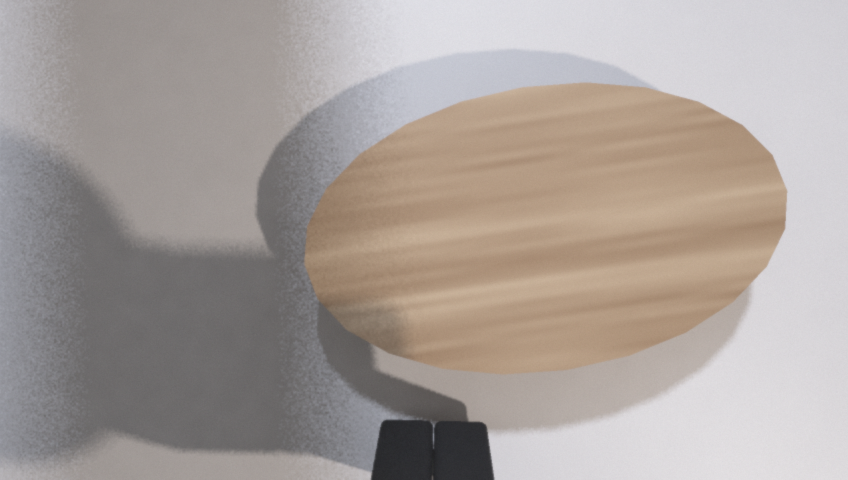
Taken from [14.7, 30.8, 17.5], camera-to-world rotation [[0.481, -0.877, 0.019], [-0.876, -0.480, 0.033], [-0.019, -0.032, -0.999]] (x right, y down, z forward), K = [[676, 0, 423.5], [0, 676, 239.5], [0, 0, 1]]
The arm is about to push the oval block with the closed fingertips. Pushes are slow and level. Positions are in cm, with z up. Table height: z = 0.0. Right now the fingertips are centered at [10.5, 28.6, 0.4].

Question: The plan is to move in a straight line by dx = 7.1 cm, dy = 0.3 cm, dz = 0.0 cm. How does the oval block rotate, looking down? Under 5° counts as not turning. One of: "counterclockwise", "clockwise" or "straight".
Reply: straight

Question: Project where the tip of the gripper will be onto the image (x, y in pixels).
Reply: [557, 195]

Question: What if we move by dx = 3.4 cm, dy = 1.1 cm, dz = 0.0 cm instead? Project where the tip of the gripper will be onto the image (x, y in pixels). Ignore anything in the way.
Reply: [459, 312]

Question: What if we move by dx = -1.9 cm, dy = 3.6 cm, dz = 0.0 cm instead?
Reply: [272, 446]

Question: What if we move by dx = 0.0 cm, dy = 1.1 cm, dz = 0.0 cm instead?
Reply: [395, 430]
